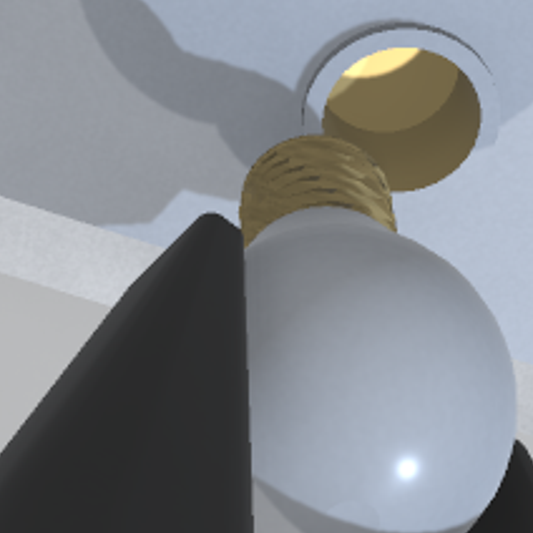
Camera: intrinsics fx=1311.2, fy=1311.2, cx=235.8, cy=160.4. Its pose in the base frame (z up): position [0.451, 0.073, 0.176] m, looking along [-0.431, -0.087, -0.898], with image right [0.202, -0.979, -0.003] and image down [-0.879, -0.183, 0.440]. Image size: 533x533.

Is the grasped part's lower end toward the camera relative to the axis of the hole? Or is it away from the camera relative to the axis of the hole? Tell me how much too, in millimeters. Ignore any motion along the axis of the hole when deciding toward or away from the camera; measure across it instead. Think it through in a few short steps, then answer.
Leading end at (314, 198), hole at (401, 121)
Gap along the axis ≈ 8.6 mm
Pushed straight in, it lands at (310, 164)
Its miss has a component of 25.1 px away from the camera
Scale that way ≈ 7.72 px/mm
Offset = 25.1 / 7.72 = 3.3 mm
Answer: Away, 3.3 mm
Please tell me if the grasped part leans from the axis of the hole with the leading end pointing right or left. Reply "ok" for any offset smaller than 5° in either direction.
ok
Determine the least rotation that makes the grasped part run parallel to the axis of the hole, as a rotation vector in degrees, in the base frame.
[-1, 1, 0]
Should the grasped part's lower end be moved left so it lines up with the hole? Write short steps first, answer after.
Leading end at (314, 198), hole at (401, 121)
Gap along the axis ≈ 8.6 mm
Pushed straight in, it lands at (310, 164)
Its miss has a component of 97.4 px left
Scale that way ≈ 8.61 px/mm
Offset = 97.4 / 8.61 = 11.3 mm
Answer: No
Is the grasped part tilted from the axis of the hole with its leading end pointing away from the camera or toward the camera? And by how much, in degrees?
Toward, 1°
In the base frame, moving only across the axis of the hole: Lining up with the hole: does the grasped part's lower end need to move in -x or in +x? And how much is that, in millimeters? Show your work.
Move right ≈ 11.3 mm, along [0.40, -0.92, 0.00]
Move away from the camera ≈ -3.3 mm, along [-0.92, -0.40, 0.00]
x: 11.3 × 0.4 + -3.3 × -0.92 = 7.6 mm
Answer: +x, 7.6 mm
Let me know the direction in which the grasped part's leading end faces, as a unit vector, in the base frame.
[0.02, 0.01, -1.00]
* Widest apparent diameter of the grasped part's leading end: 138 px
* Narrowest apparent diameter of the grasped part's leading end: 119 px
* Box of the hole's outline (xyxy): [322, 47, 481, 192]
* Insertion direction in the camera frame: [0.00, -0.44, 0.90]
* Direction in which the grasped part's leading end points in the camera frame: [0.00, -0.46, 0.89]
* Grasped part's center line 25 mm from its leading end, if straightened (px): (327, 321)
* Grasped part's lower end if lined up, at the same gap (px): (410, 154)
